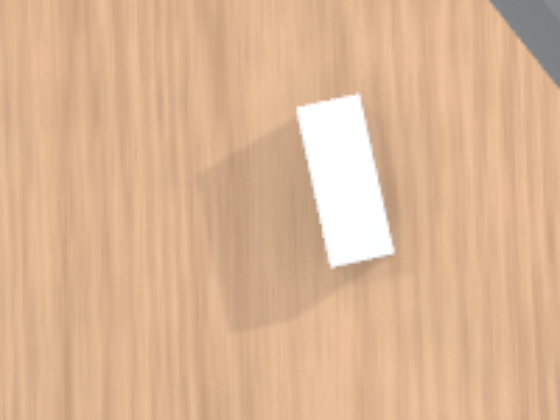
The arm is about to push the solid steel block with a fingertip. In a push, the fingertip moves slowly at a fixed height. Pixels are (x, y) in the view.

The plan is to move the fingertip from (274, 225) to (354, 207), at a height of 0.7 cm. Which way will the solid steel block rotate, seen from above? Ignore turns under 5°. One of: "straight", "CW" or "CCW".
CCW
